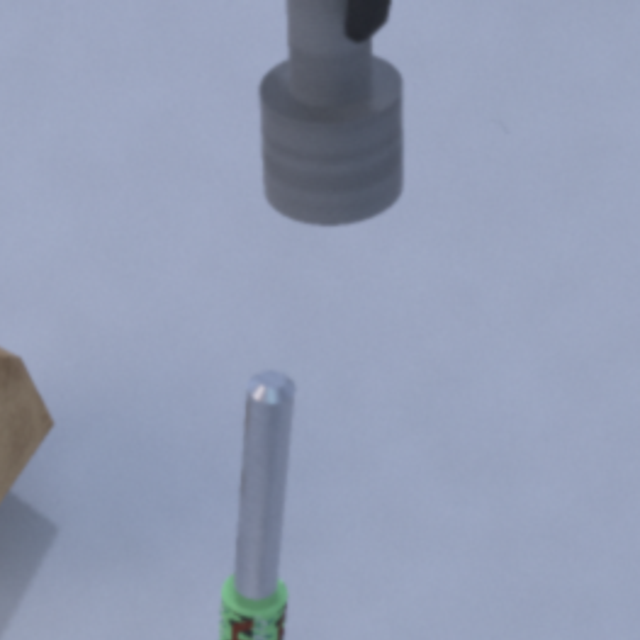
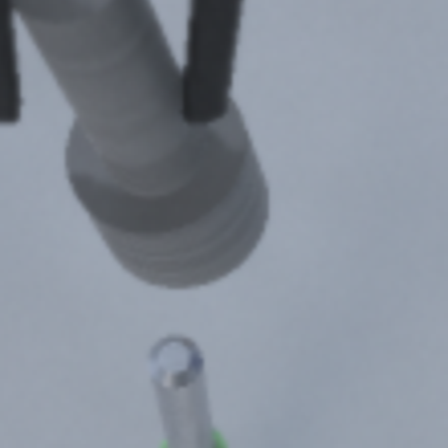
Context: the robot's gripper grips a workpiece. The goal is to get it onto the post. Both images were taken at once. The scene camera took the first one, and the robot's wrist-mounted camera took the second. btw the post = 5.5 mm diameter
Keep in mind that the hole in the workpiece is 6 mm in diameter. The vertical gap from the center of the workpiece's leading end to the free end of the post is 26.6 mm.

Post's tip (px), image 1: (271, 379)
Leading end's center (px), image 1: (333, 188)
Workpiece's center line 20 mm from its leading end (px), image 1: (329, 21)
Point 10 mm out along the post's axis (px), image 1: (277, 313)
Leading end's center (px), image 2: (185, 209)
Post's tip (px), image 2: (174, 357)
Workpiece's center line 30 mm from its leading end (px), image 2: (104, 45)
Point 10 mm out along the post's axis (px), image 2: (167, 323)
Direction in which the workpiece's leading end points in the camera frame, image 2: [0.22, 0.45, 0.86]
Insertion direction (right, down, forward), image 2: [0.08, 0.46, 0.88]
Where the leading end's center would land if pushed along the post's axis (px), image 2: (200, 314)
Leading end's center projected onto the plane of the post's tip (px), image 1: (315, 373)
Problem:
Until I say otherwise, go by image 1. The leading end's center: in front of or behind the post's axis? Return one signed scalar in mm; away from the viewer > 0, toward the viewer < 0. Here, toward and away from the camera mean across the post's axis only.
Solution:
+2
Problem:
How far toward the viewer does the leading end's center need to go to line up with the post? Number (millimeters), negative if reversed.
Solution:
+2
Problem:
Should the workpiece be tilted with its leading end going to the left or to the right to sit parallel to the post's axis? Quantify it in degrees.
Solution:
Left, 6 degrees
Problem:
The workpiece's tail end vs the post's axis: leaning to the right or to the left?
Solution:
Left
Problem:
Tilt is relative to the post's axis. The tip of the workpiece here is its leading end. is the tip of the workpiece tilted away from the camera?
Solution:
no
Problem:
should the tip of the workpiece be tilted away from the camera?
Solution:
yes
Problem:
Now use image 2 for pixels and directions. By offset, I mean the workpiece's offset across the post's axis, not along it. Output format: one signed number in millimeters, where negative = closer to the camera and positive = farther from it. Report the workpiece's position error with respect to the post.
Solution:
4
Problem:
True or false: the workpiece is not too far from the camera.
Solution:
False
